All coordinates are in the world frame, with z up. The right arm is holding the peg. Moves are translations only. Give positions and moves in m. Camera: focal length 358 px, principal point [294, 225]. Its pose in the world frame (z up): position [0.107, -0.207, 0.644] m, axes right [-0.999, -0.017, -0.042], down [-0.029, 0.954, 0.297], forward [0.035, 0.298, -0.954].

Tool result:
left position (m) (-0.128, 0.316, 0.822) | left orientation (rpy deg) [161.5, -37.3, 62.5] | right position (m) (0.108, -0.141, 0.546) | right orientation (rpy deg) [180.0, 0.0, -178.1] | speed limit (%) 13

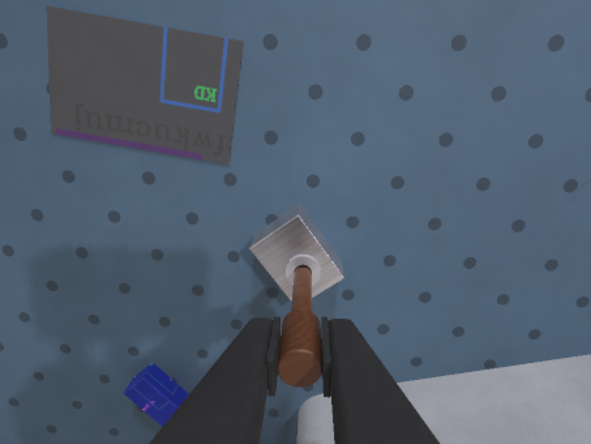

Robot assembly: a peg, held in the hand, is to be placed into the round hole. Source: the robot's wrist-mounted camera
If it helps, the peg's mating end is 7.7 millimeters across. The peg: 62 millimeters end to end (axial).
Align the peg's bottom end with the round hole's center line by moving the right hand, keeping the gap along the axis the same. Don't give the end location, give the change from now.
(0.000, 0.000, 0.000)
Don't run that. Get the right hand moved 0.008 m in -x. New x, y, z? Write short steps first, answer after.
Now at (0.108, -0.141, 0.546)
Move by (-0.008, 0.000, 0.000)
x: 0.108 - 0.008 = 0.100
y: -0.141 + 0.000 = -0.141
z: 0.546 + 0.000 = 0.546
Answer: (0.100, -0.141, 0.546)
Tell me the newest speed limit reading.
13%
